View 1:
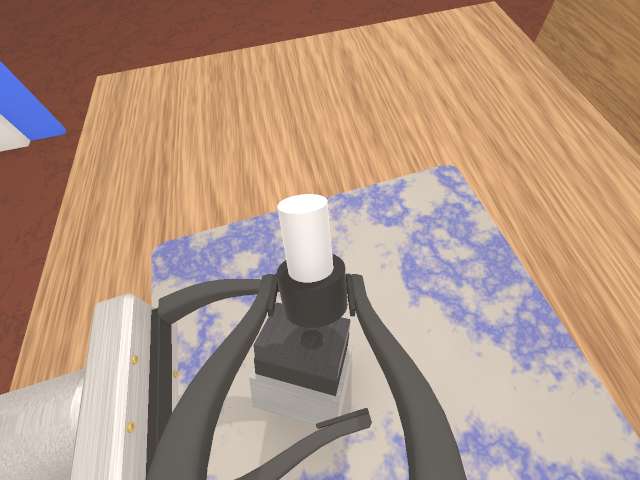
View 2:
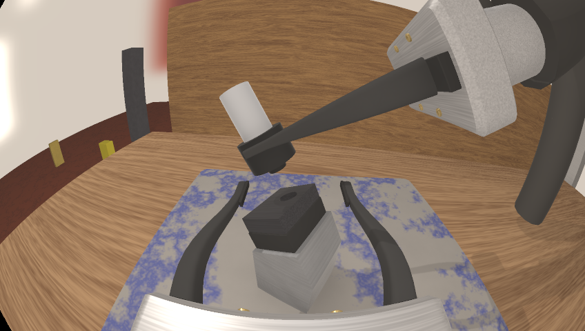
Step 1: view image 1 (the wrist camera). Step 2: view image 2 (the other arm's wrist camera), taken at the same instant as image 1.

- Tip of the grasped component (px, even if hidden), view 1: (316, 312)
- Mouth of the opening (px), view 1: (311, 339)
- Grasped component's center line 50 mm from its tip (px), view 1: (306, 233)
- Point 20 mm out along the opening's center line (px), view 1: (313, 315)
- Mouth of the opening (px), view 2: (288, 196)
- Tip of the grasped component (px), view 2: (278, 168)
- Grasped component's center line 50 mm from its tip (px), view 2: (244, 109)
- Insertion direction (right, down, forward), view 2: [0.35, 0.92, 0.18]
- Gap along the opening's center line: 22.4 mm
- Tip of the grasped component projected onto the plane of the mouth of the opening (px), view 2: (289, 195)
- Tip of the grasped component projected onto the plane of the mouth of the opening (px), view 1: (314, 339)
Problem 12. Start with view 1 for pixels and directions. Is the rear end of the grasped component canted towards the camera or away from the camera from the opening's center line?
Away
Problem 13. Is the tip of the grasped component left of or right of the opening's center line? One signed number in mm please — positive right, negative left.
1.8
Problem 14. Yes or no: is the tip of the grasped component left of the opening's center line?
No
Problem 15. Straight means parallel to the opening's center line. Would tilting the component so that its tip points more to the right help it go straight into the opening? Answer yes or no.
no
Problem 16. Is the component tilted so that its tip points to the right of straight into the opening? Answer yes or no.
yes
